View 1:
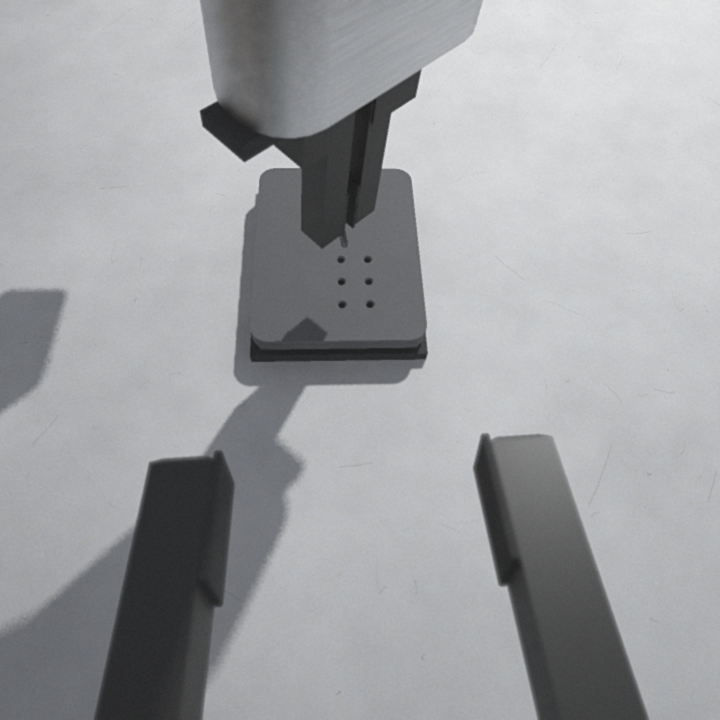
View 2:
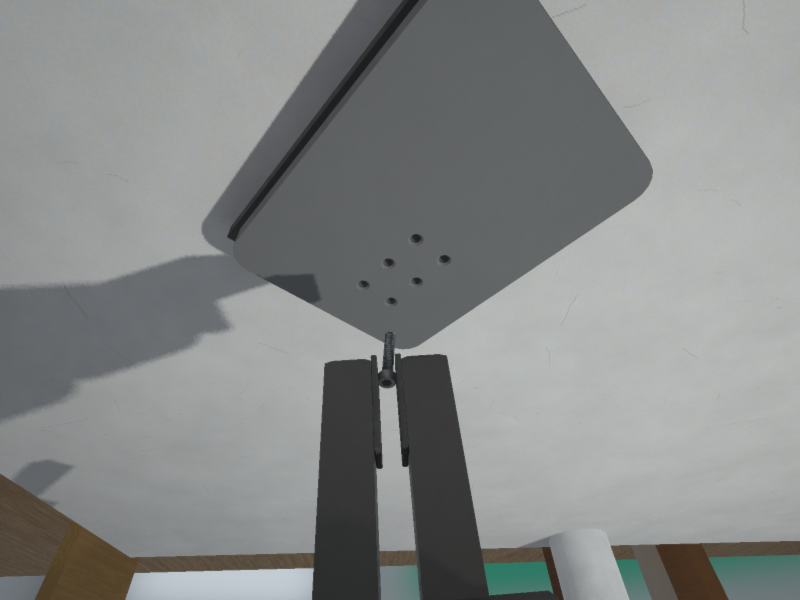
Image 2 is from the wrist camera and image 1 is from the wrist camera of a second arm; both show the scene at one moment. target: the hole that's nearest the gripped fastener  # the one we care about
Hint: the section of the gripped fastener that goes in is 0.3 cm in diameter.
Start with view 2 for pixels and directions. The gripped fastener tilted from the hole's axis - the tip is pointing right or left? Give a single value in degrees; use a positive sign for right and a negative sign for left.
4

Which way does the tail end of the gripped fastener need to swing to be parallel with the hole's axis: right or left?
right

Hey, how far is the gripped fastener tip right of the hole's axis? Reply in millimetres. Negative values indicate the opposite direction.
-0.2

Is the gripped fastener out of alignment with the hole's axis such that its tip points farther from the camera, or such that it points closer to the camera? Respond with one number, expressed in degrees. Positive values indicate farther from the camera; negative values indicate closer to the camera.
9

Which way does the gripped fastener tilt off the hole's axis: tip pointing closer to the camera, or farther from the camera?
farther

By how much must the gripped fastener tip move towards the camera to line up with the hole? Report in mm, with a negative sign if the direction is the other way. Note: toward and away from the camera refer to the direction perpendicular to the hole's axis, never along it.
2.1
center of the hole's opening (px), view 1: [341, 281]
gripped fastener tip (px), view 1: [344, 245]
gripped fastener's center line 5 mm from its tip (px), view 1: [343, 237]
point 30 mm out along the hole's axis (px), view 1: [341, 238]
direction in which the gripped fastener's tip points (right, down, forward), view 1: [0.13, 0.51, 0.85]
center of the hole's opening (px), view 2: [388, 263]
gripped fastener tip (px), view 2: [390, 335]
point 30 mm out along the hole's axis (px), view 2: [391, 336]
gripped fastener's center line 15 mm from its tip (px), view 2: [387, 375]
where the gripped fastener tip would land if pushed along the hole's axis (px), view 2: [387, 268]
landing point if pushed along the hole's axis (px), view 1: [344, 284]
